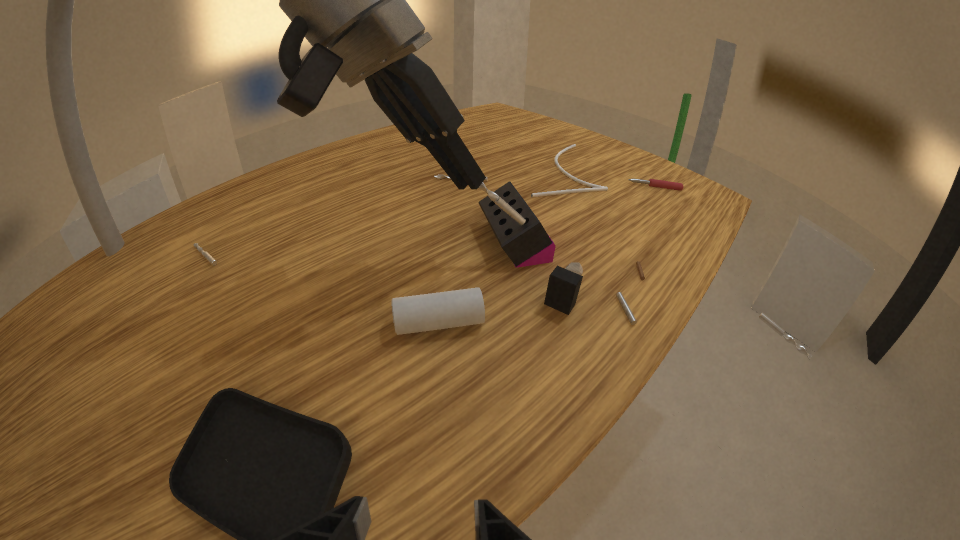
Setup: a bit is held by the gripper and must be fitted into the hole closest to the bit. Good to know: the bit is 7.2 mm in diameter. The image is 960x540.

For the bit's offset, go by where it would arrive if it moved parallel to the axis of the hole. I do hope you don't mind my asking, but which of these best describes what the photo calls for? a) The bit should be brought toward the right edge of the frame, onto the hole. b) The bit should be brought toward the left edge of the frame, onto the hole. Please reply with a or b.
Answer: a
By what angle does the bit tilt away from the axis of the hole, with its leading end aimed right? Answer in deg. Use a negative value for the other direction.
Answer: +14
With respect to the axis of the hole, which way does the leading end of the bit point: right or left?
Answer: right
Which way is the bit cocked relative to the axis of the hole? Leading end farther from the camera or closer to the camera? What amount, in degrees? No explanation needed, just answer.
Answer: 17 degrees closer
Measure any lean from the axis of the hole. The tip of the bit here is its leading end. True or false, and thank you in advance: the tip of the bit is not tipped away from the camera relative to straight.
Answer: True
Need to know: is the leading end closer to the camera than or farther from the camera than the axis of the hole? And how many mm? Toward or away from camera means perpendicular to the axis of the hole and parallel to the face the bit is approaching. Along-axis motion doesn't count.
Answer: 3.8 mm closer
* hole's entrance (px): [524, 221]
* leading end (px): [523, 222]
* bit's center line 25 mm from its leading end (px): [503, 205]
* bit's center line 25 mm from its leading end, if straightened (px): [511, 204]
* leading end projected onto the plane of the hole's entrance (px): [524, 224]
